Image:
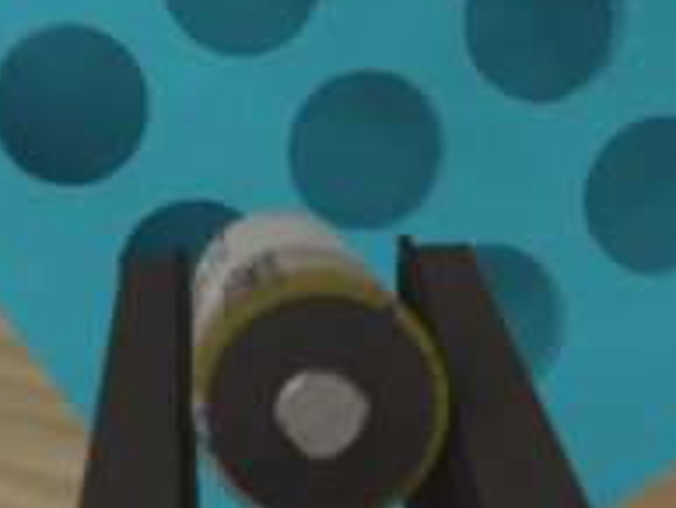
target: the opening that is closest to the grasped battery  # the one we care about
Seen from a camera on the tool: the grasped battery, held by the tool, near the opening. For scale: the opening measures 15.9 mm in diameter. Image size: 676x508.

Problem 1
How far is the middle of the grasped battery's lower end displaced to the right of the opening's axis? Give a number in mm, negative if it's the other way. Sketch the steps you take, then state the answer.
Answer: Tip at (275, 295), opening at (195, 278)
Gap along the axis ≈ 25.8 mm
Pushed straight in, it lands at (260, 274)
Its miss has a component of 64.7 px right
Scale that way ≈ 9.93 px/mm
Offset = 64.7 / 9.93 = 6.5 mm
So: +6.5
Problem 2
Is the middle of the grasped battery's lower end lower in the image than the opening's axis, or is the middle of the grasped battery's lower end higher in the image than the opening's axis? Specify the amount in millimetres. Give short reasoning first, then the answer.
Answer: Tip at (275, 295), opening at (195, 278)
Gap along the axis ≈ 25.8 mm
Pushed straight in, it lands at (260, 274)
Its miss has a component of 4.3 px toward the top of the picture
Scale that way ≈ 9.98 px/mm
Offset = 4.3 / 9.98 = 0.4 mm
So: 0.4 mm higher
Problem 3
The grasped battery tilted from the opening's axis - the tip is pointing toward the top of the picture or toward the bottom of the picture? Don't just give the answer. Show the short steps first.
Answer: Tip at (275, 295)
50 mm back along its center line: (320, 410)
If it were straight, that would be at (331, 369)
The difference has a component of 40.9 px toward the bottom of the picture
At about 17.94 px/mm, that's 40.9 / 17.94 = 2.3 mm
Its tail end leans asin(2.3 / 50) = 3° that way, so its tip points toward the top of the picture
So: up
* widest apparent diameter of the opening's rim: 158 px
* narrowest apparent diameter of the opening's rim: 156 px
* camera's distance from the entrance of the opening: 16.6 cm
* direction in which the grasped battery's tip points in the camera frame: [0.02, -0.24, 0.97]
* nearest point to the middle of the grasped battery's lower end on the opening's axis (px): (199, 300)
